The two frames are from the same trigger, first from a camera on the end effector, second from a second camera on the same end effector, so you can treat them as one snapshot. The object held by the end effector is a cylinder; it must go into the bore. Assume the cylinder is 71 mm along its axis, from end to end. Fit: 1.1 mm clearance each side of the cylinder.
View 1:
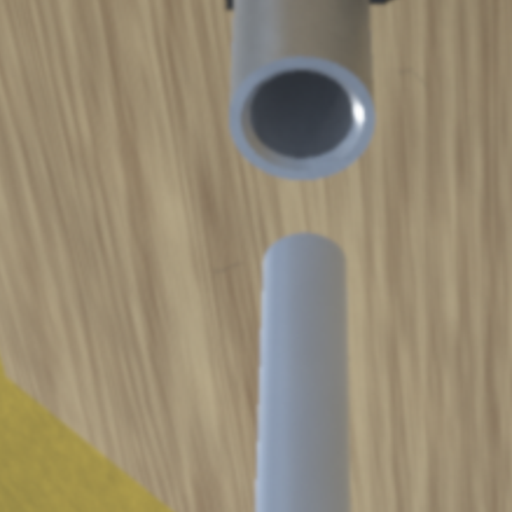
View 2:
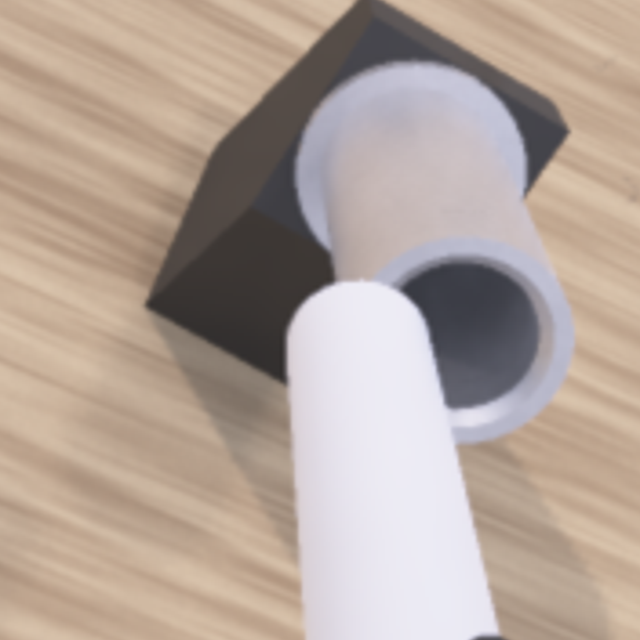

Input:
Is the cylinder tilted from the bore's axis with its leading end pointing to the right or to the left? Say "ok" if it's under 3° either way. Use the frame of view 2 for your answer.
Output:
ok
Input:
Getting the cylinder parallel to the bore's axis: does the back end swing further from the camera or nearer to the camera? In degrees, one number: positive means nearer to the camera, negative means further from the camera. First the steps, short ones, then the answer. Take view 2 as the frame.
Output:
Leading end at [357, 347]
30 mm back along its center line: [392, 577]
If it were straight, that would be at [400, 586]
The difference has a component of 10.4 px nearer to the camera
At about 17.58 px/mm, that's 10.4 / 17.58 = 0.6 mm
Its back end leans asin(0.6 / 30) = 1° that way, so its leading end points further from the camera
Final answer: -1
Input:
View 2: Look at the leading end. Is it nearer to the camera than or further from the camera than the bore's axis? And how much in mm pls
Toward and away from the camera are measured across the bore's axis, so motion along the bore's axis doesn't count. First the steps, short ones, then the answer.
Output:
View 2: leading end at [357, 347], bore at [460, 341]
View 1: leading end at [305, 265], bore at [301, 120]
Let g be the gap along the axis, d the offset away from view 2's camera, and s the offset to the right in view 2
s ≈ -6.8 mm
In view 2 it looks -1.4 mm out along the axis: 0.41 g + 0.91 d + 0.05 s = -1.4
In view 1 it looks 15.1 mm out along the axis: 0.58 g - 0.6 d - 0.55 s = 15.1
Solving: g = 12.5 mm, d = -6.8 mm
Final answer: Nearer, 6.8 mm
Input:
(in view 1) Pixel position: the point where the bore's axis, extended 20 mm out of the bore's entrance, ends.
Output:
[301, 241]
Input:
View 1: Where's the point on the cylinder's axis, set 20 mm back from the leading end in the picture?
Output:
[304, 400]
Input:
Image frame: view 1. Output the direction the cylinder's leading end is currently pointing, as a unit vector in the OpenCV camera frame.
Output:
[0.01, -0.79, 0.61]
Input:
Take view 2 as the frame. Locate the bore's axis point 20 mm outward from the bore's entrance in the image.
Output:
[499, 471]
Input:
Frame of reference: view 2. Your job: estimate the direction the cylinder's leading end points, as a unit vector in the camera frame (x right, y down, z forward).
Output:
[0.01, -0.29, 0.96]
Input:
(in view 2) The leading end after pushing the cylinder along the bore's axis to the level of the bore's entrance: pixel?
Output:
[345, 276]
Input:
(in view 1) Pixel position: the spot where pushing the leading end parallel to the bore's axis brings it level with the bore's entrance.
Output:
[305, 192]
